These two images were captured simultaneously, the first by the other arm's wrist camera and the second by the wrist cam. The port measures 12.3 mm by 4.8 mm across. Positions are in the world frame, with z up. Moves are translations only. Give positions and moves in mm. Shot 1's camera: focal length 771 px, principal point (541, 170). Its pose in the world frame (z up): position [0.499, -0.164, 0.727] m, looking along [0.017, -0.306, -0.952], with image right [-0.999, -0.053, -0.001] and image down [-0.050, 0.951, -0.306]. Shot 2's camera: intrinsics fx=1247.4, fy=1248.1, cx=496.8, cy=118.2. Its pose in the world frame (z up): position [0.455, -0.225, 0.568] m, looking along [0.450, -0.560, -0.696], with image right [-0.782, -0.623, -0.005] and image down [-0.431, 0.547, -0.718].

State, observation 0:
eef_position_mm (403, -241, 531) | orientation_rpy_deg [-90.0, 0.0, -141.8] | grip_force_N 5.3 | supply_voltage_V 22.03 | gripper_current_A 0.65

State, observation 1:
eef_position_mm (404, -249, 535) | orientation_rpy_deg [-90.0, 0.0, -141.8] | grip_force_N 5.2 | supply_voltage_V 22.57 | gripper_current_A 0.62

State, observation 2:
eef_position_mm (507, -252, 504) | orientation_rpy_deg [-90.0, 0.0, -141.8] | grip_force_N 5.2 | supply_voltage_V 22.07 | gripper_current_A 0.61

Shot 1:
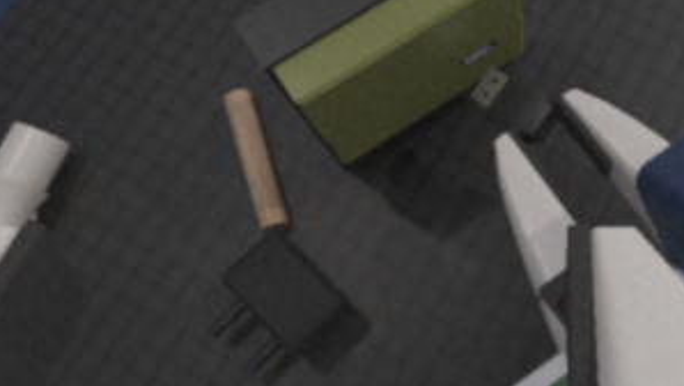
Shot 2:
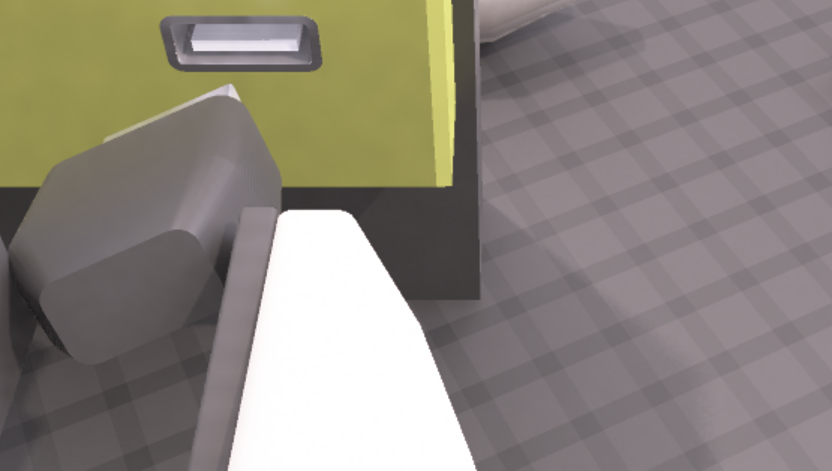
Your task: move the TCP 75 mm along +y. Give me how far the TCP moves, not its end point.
(0, 75, 0)
